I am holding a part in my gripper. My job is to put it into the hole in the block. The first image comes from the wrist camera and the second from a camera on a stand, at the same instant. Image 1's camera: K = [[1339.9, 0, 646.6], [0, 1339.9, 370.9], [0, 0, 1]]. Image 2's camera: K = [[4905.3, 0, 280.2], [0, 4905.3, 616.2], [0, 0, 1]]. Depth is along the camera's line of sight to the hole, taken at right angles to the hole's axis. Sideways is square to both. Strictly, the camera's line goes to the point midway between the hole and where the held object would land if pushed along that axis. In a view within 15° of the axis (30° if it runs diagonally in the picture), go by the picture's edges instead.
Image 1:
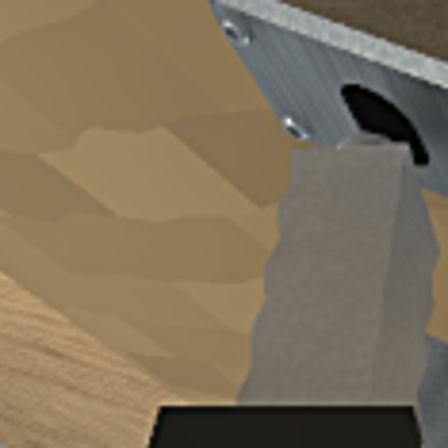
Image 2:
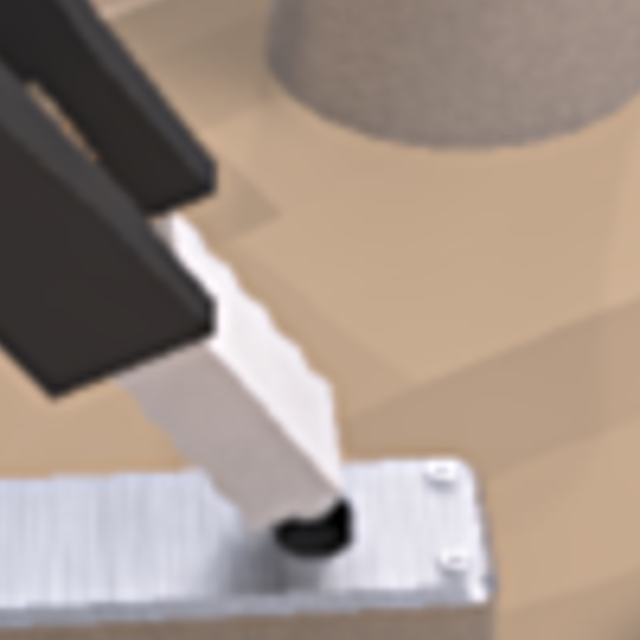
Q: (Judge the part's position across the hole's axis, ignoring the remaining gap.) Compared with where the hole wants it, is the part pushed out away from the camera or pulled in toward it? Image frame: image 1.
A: Pushed out
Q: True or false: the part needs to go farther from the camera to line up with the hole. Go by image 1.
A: False
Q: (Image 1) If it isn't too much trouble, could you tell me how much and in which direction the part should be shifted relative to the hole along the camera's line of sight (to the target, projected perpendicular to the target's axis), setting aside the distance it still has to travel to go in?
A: 2.6 mm toward the camera
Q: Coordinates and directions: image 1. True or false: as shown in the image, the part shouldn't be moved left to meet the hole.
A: False
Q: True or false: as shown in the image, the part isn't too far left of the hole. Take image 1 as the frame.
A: True
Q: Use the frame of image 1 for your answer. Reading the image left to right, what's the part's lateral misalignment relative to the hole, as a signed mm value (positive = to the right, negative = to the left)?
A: +1.8 mm
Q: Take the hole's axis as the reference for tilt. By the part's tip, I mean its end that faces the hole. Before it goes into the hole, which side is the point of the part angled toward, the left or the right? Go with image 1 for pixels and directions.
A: It's angled toward the left.
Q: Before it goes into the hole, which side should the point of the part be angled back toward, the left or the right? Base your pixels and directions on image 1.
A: It should be angled back toward the right.
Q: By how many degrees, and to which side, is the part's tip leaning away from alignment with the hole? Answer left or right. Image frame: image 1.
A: 17.8 degrees, left
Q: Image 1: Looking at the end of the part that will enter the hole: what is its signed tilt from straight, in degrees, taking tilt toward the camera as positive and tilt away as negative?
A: -26.5°
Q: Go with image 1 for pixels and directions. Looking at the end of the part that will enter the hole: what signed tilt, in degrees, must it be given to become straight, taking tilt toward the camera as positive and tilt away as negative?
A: 26.5°
